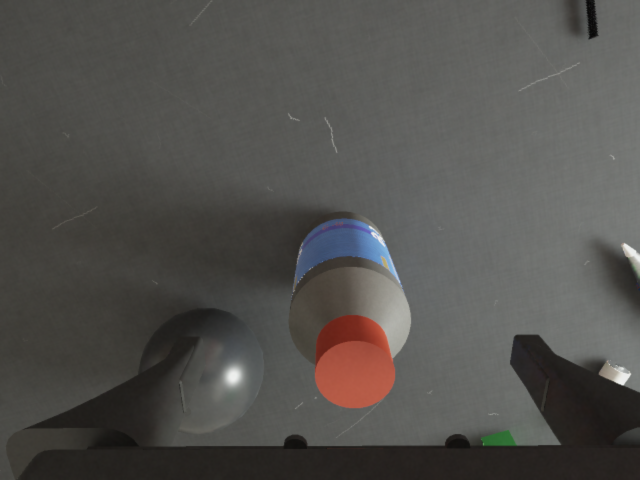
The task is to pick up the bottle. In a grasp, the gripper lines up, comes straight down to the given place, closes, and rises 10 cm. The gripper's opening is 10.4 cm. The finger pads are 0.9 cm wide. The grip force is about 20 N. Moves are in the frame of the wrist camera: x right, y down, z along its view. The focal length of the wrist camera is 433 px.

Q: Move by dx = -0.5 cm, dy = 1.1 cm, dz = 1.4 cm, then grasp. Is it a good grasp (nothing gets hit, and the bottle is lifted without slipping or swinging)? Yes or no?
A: Yes

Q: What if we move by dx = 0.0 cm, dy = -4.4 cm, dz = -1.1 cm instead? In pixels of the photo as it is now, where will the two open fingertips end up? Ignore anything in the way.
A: [195, 219] and [527, 216]

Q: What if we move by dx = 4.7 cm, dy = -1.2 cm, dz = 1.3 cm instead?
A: [340, 310] and [623, 308]

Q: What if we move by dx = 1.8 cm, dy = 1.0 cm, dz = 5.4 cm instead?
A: [274, 343] and [499, 342]
